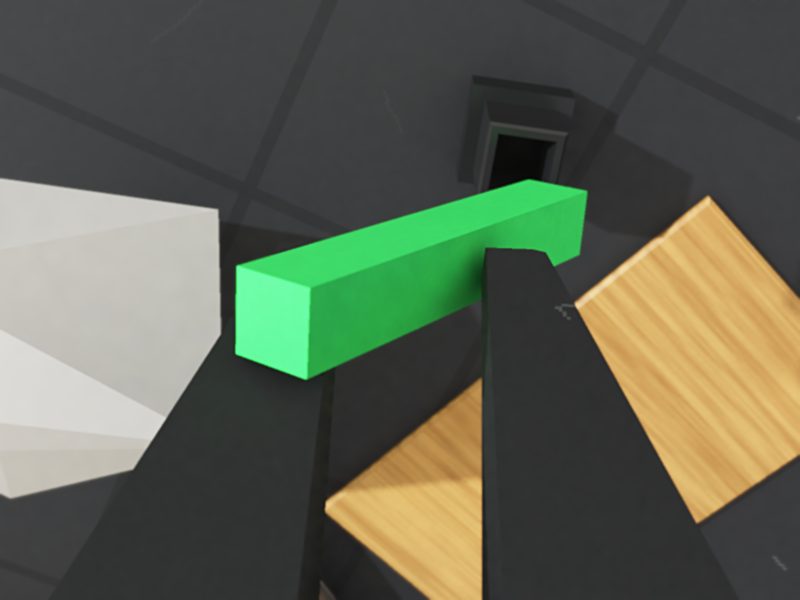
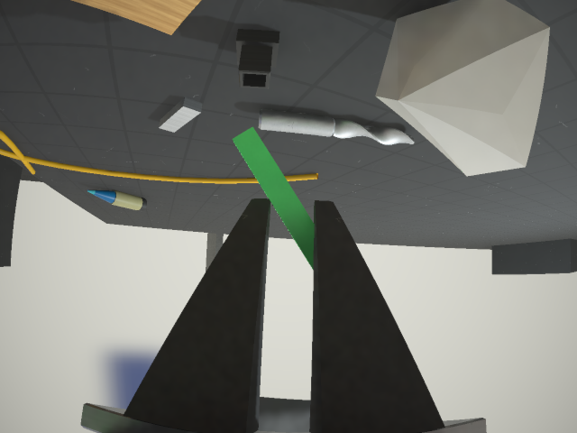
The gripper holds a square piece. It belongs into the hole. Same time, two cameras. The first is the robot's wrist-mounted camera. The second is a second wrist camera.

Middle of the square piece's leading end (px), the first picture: (553, 216)
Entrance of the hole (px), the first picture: (522, 166)
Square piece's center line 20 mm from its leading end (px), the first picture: (461, 251)
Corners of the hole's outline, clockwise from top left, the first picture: (498, 133), (557, 141), (545, 197), (487, 189)
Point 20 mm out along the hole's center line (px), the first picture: (537, 219)
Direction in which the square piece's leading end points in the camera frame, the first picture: [0.57, -0.23, 0.78]
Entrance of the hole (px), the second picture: (254, 80)
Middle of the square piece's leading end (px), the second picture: (243, 136)
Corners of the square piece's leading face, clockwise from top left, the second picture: (232, 139), (252, 126), (254, 133), (235, 145)
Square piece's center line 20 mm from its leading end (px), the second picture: (276, 189)
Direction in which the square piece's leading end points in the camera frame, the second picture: [-0.53, -0.85, 0.02]
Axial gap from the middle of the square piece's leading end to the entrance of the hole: 20.8 mm
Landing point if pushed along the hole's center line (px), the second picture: (249, 81)
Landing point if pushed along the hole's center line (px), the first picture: (535, 161)

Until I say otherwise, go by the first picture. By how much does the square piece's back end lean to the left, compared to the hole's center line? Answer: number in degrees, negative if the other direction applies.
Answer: 29

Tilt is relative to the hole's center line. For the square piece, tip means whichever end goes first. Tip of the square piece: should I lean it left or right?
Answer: Left.

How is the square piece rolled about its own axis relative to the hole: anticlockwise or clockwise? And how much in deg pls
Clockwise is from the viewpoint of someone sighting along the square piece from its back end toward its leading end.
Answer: 6 deg anticlockwise

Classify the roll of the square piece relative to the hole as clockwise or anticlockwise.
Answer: Anticlockwise

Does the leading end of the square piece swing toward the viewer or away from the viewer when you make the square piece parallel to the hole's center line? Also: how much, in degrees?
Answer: 20 deg toward

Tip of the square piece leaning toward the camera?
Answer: No

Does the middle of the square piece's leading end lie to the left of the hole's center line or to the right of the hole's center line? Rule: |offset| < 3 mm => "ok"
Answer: ok
